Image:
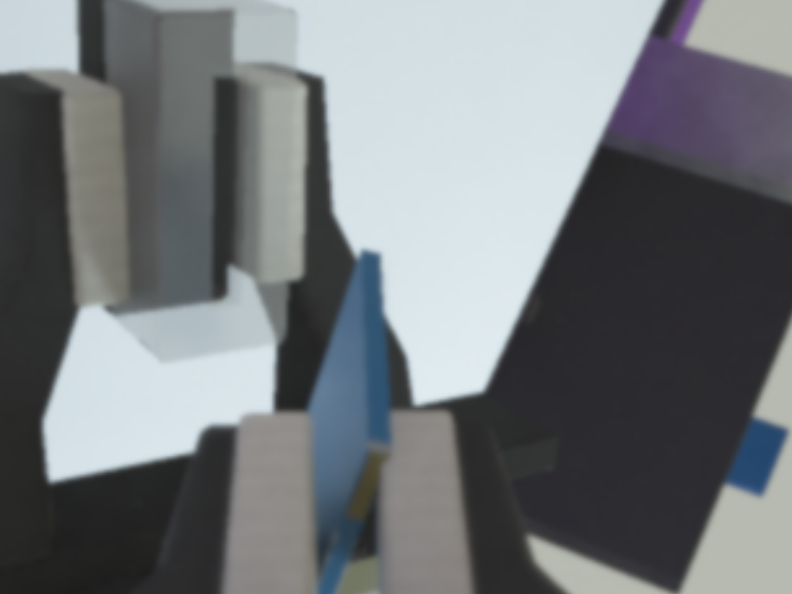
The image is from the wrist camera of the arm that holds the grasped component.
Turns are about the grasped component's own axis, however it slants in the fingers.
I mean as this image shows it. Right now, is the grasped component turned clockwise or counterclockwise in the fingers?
clockwise
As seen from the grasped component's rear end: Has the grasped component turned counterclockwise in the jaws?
no
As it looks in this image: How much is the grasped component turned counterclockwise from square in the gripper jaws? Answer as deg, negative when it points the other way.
-16
